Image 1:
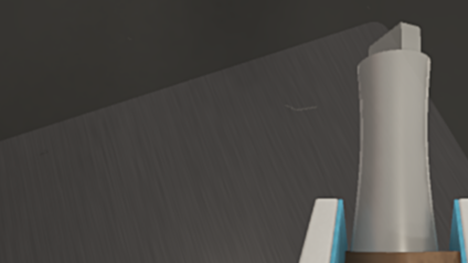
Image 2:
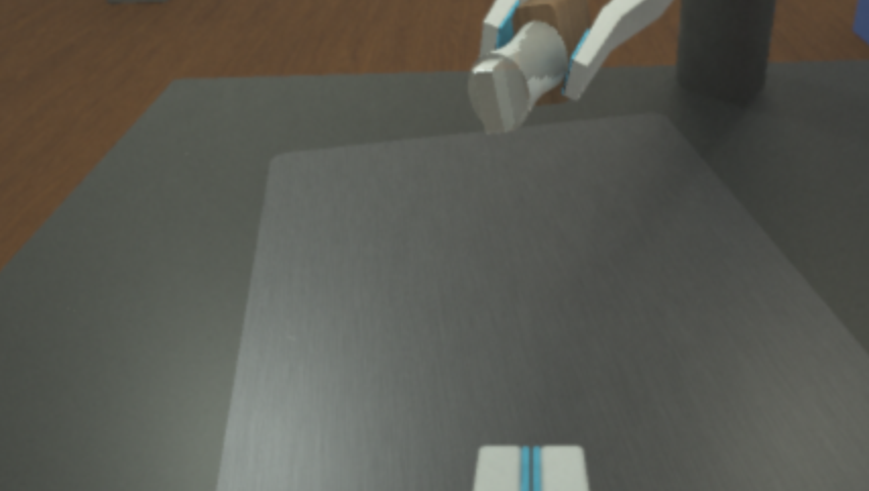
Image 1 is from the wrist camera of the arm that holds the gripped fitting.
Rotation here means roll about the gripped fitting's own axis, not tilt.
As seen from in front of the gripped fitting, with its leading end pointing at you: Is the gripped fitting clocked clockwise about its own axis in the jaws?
no
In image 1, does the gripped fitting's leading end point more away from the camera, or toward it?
away
